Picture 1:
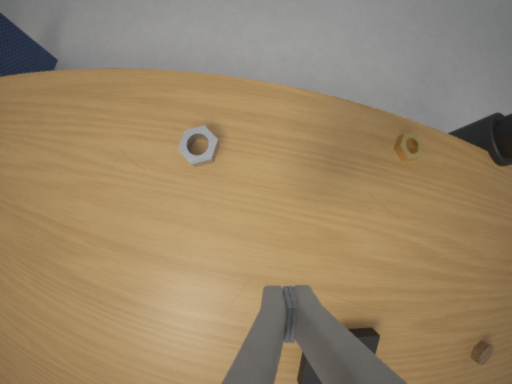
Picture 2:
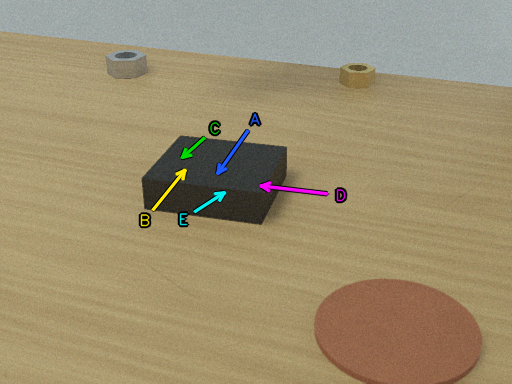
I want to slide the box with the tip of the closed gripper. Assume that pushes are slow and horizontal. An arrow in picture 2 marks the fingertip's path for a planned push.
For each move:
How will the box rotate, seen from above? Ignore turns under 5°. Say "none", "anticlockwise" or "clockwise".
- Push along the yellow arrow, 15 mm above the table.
clockwise
